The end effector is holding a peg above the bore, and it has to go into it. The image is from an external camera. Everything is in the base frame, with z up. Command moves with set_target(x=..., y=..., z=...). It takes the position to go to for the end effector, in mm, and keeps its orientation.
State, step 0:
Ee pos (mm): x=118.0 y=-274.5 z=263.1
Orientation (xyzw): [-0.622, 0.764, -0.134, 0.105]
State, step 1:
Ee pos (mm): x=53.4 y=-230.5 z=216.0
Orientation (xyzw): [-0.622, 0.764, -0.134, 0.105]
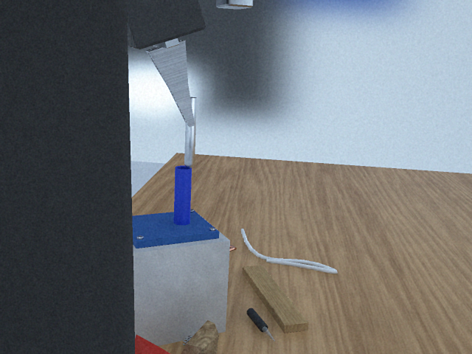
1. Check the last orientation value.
[-0.622, 0.764, -0.134, 0.105]
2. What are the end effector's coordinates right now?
x=53.4 y=-230.5 z=216.0
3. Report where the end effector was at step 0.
x=118.0 y=-274.5 z=263.1
